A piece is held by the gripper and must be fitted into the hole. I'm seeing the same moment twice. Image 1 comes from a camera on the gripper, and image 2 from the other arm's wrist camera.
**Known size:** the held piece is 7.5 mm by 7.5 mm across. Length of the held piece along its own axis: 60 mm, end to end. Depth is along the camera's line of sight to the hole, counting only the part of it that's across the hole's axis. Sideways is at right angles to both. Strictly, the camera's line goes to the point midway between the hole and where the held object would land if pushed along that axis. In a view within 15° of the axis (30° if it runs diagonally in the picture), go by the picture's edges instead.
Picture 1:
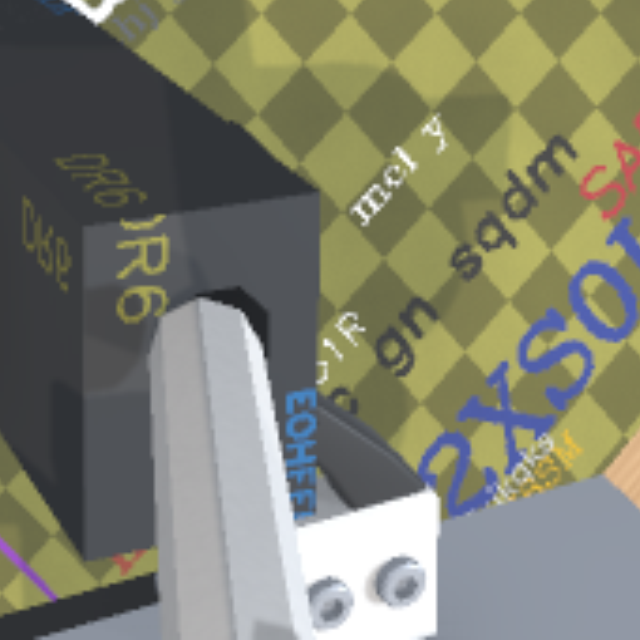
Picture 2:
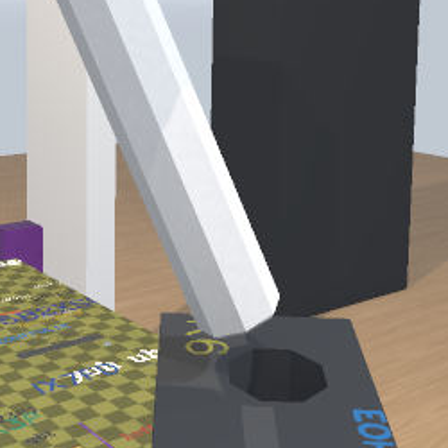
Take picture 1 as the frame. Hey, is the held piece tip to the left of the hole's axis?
yes
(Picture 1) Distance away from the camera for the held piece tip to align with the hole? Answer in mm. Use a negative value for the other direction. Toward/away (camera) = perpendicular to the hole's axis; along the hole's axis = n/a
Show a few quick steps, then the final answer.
Picture 1: tip at (205, 348), hole at (218, 344)
Picture 2: tip at (240, 316), hole at (276, 373)
Let g be the gap along the axis, d the offset away from picture 1's camera, and s the offset to the right in picture 1
s ≈ -0.9 mm
In picture 1 it looks -0.4 mm out along the axis: 0.6 g + 0.8 d = -0.4
In picture 2 it looks 4.7 mm out along the axis: 0.85 g - 0.35 d + 0.38 s = 4.7
Solving: g = 4.4 mm, d = -3.8 mm
So: 3.8
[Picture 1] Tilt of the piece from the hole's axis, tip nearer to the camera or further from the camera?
further
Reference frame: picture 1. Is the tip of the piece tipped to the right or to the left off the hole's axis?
right
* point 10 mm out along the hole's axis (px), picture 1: (281, 409)
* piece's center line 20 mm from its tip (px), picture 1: (221, 493)
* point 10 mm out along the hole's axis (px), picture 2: (280, 272)
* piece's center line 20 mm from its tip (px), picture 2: (157, 120)
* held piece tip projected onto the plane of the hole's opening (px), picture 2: (239, 359)
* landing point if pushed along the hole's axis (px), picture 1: (179, 321)
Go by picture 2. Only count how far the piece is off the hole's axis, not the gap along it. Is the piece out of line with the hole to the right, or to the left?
left
